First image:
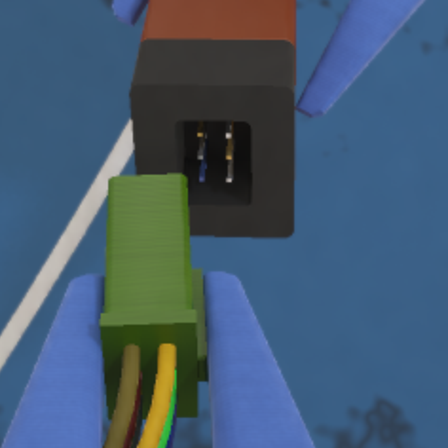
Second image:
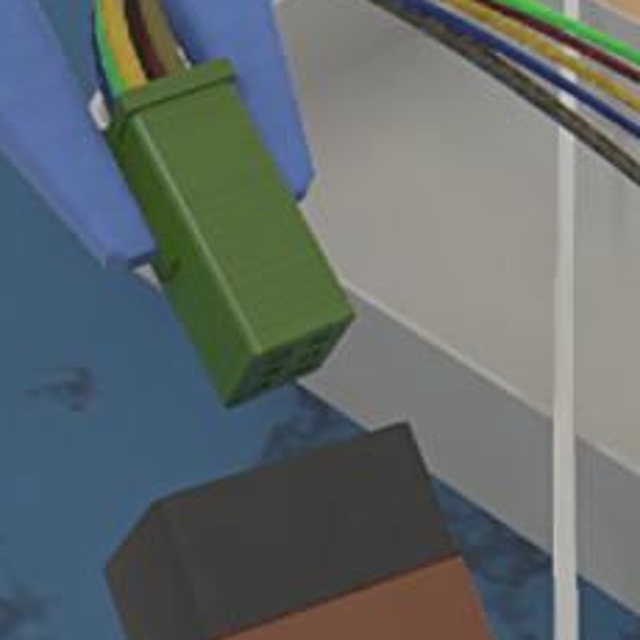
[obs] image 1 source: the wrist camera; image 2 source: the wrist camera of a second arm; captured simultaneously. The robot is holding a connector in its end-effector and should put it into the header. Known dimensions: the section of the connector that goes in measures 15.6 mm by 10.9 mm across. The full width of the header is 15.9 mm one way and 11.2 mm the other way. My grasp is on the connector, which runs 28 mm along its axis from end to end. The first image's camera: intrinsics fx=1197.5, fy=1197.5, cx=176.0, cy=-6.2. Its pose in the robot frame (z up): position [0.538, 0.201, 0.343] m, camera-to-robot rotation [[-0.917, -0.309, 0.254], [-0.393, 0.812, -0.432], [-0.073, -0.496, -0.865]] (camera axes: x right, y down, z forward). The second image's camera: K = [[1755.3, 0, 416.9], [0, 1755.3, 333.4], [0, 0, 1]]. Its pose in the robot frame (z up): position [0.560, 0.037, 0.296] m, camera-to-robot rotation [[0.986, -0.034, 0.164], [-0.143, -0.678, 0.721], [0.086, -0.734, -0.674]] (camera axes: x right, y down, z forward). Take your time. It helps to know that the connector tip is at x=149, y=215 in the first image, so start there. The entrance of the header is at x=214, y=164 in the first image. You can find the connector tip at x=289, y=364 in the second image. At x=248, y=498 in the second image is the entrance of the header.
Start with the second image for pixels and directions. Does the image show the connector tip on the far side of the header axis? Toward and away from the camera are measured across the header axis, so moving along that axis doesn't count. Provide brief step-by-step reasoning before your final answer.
The second image: tip at x=289, y=364, header at x=248, y=498
The first image: tip at x=149, y=215, header at x=214, y=164
Let g be the gap along the axis, d the offset away from the second image's camera, and s the offset to the right in the second image
s ≈ 7.8 mm
In the second image it looks 10.4 mm out along the axis: 0.99 g - 0.15 d = 10.4
In the first image it looks 8.1 mm out along the axis: 0.62 g + 0.76 d - 0.17 s = 8.1
Solving: g = 11.0 mm, d = 3.4 mm
Answer: Yes

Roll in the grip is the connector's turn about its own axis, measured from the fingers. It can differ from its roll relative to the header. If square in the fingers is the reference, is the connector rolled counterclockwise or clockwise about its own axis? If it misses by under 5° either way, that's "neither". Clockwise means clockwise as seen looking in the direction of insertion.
neither

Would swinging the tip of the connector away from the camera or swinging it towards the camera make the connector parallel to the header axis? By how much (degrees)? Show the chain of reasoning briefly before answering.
Tip at x=289, y=364
20 mm back along its center line: x=194, y=183
If it were straight, that would be at x=217, y=173
The difference has a component of 0.0 px away from the camera
At about 3.43 px/mm, that's 0.0 / 3.43 = 0.0 mm
Its rear end leans asin(0.0 / 20) = 0° that way
Answer: 0°

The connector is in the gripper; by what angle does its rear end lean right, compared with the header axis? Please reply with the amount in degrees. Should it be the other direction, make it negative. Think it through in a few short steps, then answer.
Tip at x=289, y=364
20 mm back along its center line: x=194, y=183
If it were straight, that would be at x=217, y=173
The difference has a component of 25.6 px left
At about 10.48 px/mm, that's 25.6 / 10.48 = 2.4 mm
Its rear end leans asin(2.4 / 20) = 7° that way, so its tip points right
Answer: -7

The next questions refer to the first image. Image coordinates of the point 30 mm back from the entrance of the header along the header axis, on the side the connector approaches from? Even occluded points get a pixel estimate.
x=198, y=312

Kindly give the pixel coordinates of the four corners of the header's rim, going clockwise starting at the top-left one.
x=173, y=120, x=250, y=121, x=252, y=206, x=179, y=204

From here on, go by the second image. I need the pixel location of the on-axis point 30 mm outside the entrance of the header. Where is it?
x=139, y=200

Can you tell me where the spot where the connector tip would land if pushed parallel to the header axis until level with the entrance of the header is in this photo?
x=331, y=473

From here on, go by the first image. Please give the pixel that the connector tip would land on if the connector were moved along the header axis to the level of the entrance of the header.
x=157, y=166
